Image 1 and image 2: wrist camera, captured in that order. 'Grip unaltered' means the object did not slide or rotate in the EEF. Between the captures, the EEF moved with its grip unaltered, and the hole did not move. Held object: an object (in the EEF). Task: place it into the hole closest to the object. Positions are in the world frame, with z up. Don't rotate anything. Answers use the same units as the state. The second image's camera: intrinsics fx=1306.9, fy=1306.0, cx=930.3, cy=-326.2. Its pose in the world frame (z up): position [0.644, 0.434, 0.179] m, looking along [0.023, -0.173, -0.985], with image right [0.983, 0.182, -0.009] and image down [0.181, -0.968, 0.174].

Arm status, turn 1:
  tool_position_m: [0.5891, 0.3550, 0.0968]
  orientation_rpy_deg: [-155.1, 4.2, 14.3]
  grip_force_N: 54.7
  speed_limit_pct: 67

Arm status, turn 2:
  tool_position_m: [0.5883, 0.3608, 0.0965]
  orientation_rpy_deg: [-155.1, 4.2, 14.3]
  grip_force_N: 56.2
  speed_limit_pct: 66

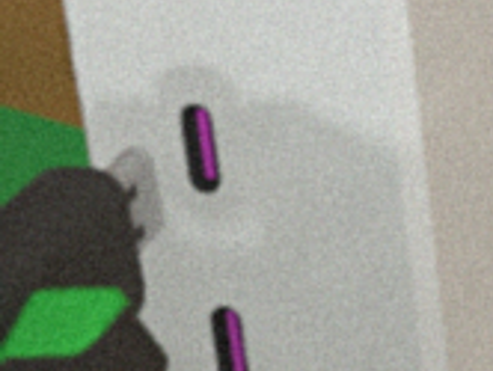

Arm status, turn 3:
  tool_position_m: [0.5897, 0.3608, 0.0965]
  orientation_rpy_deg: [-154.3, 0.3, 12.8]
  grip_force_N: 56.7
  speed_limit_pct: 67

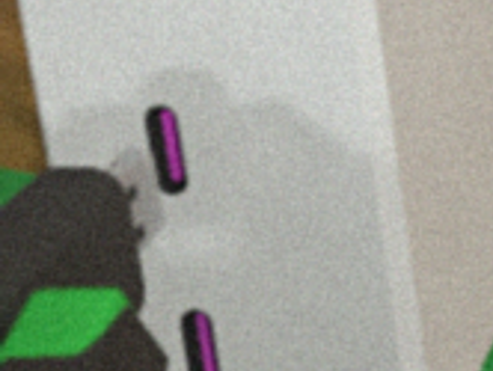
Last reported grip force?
56.7 N
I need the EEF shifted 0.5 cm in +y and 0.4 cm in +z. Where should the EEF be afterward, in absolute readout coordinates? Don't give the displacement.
[0.5897, 0.3658, 0.1005]
